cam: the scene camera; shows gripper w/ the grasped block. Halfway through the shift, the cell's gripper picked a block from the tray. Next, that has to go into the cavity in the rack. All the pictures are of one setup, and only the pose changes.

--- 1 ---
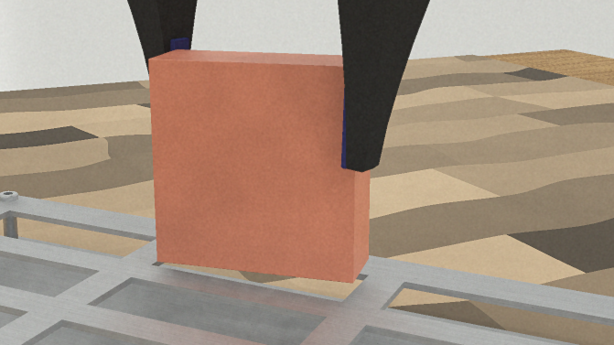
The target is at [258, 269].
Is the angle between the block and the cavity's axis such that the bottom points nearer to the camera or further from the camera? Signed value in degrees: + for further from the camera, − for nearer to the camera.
-0.6
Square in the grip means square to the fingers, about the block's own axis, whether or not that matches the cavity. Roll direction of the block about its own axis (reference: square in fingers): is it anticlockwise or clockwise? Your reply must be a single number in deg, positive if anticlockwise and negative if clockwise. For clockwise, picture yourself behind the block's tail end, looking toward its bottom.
22.0
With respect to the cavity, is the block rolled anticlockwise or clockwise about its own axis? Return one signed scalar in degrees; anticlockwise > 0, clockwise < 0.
7.2
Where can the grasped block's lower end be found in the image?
[262, 260]

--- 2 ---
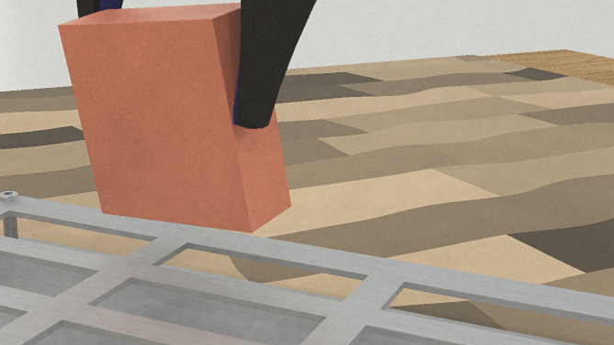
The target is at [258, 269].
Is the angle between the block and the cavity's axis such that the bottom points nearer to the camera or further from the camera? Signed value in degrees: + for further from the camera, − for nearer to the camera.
2.8
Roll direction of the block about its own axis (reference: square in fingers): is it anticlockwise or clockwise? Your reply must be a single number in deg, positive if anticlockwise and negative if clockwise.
10.9
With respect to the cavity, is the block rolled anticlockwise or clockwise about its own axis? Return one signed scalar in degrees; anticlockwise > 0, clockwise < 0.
-10.7
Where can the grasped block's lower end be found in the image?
[193, 210]

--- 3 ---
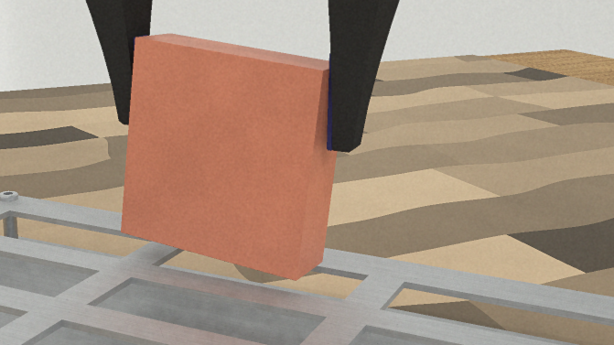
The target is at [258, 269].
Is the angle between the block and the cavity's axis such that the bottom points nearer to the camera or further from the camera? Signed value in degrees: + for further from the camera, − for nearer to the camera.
-0.7
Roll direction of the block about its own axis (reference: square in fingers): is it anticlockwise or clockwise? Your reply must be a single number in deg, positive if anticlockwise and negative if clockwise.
0.1
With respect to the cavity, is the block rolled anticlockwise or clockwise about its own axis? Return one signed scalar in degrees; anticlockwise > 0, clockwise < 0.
0.0
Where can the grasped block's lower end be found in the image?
[220, 247]

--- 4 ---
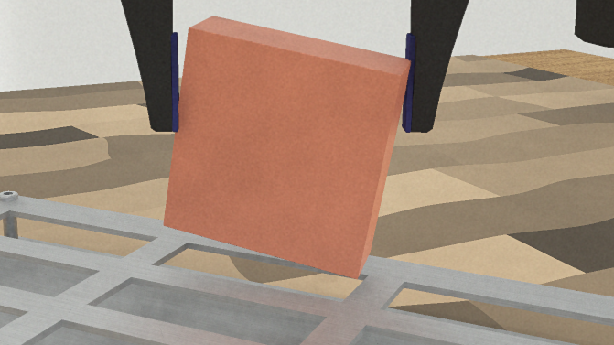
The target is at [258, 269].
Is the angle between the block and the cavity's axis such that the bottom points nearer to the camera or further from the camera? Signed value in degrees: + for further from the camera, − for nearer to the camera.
5.9
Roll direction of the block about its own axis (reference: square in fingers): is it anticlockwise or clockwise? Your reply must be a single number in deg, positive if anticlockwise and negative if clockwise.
-17.9
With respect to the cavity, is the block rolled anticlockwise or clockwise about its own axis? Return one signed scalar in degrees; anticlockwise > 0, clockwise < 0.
9.3
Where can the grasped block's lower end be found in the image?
[267, 239]

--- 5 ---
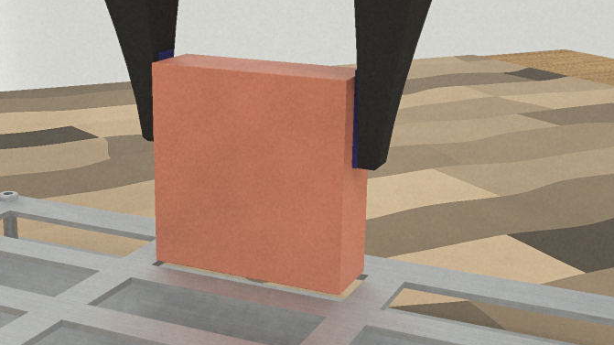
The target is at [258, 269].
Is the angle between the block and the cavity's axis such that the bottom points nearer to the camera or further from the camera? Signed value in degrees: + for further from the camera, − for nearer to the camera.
0.0
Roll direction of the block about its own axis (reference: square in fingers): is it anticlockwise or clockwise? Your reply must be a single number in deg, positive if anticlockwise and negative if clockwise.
0.0
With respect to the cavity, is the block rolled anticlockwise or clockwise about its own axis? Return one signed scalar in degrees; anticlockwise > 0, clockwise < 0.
0.0
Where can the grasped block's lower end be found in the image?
[258, 266]

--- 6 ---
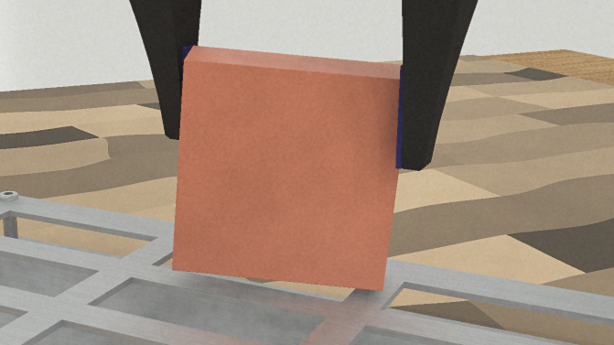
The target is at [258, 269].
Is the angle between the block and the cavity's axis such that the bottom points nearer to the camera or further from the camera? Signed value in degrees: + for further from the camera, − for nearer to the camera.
2.7
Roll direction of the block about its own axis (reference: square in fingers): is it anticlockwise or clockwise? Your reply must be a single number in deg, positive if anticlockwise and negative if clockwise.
22.6
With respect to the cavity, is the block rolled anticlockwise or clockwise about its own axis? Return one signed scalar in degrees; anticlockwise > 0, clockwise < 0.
22.6
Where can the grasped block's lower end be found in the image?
[278, 266]

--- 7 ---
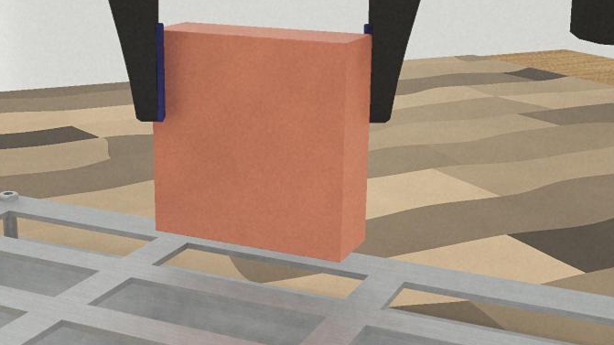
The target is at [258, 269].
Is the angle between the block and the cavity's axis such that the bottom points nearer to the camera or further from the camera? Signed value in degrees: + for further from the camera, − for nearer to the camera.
-0.1
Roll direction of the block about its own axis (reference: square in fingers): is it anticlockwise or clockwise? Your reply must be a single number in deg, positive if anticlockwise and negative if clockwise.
-26.0
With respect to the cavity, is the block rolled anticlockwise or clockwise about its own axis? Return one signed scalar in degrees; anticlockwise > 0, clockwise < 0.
0.0
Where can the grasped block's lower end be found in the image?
[258, 235]
